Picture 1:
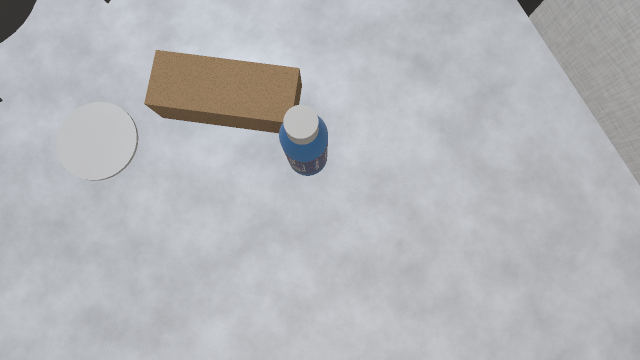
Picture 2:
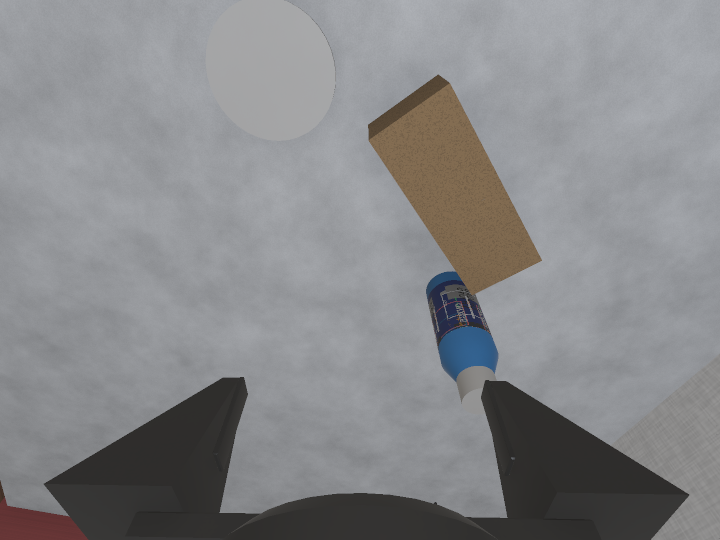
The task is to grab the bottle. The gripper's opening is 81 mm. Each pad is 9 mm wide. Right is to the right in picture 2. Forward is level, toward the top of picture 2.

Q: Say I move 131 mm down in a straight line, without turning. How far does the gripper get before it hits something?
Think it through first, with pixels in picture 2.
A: Path of the gripper's tip: (364, 386) to (365, 220)
Height above the table: 219 mm to 87 mm
Nothing is in the way.
Answer: All the way
